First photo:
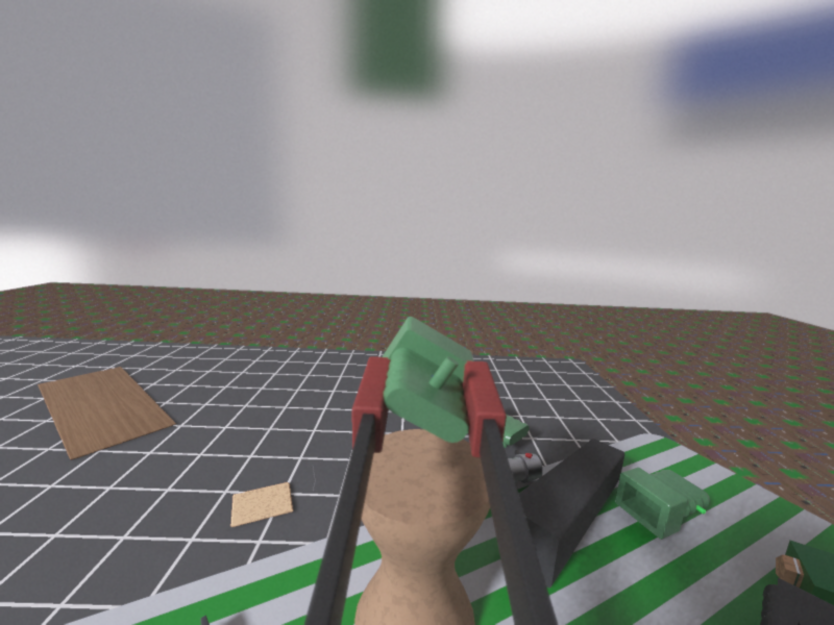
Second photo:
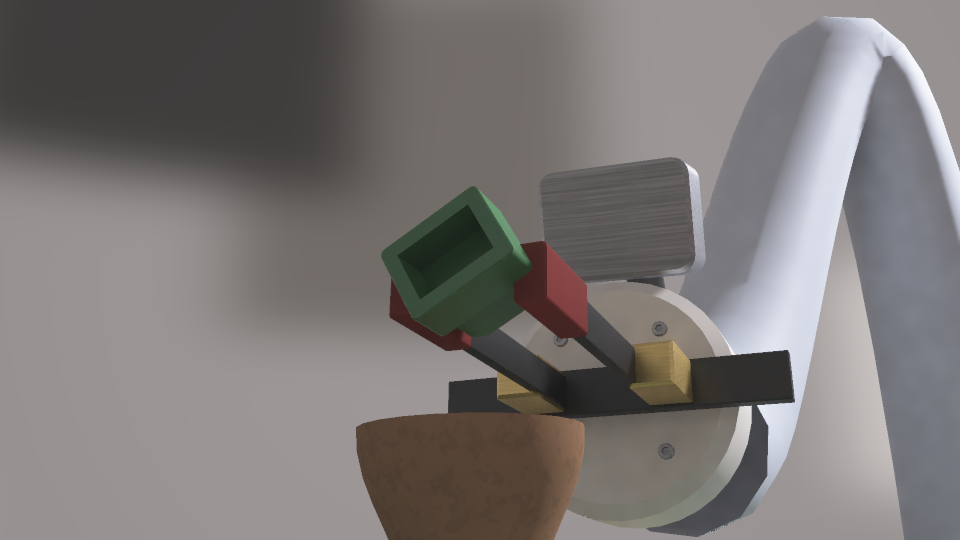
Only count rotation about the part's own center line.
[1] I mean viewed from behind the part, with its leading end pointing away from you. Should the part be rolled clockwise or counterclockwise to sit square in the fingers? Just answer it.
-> Counterclockwise
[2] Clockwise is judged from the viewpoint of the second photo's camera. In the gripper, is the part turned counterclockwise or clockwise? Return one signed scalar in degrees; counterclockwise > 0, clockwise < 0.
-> 29
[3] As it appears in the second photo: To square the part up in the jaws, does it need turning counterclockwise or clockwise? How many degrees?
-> 29° clockwise
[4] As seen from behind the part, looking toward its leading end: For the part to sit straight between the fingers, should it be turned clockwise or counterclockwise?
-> Counterclockwise
